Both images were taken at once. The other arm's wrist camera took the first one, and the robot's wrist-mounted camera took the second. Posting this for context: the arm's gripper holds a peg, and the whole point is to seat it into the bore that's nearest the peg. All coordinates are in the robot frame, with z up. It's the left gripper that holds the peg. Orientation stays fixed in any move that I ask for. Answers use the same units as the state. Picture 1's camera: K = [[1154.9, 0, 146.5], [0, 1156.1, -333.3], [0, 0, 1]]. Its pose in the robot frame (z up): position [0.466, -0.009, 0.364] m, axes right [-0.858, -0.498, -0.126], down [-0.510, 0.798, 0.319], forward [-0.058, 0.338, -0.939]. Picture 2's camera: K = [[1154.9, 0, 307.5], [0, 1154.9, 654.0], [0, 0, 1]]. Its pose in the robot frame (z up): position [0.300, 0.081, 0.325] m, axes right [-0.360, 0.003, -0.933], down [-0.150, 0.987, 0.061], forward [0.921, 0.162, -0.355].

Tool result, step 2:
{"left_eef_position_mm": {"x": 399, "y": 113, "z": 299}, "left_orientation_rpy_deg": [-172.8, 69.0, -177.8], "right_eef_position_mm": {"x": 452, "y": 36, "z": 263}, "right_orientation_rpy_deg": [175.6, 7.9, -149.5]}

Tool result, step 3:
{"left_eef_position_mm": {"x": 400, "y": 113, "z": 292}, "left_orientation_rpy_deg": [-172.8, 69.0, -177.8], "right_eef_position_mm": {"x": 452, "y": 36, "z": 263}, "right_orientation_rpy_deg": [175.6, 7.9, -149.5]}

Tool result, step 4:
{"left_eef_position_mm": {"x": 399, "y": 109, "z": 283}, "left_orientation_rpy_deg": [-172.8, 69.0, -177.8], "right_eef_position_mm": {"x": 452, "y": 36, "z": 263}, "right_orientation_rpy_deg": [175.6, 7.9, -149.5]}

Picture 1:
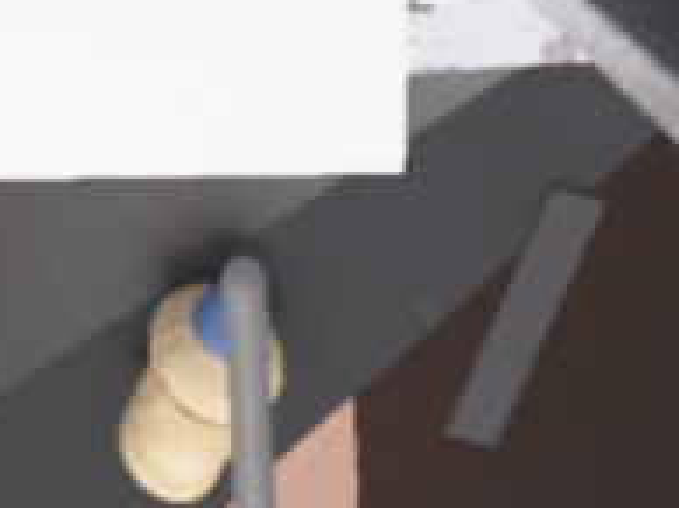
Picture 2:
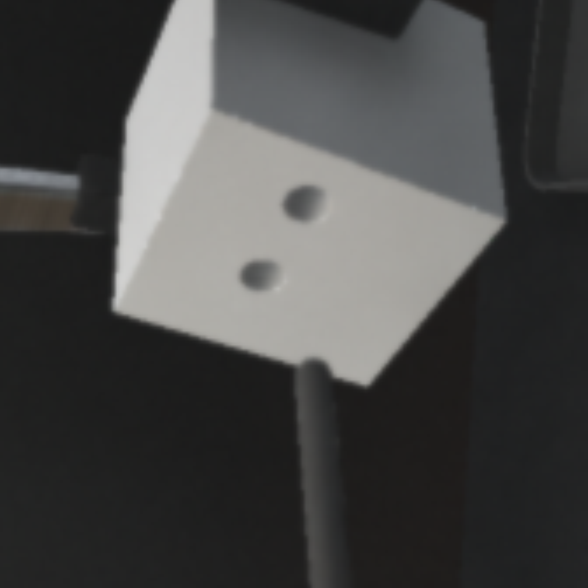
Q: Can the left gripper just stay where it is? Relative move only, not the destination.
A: {"x": 0, "y": 0, "z": 0}
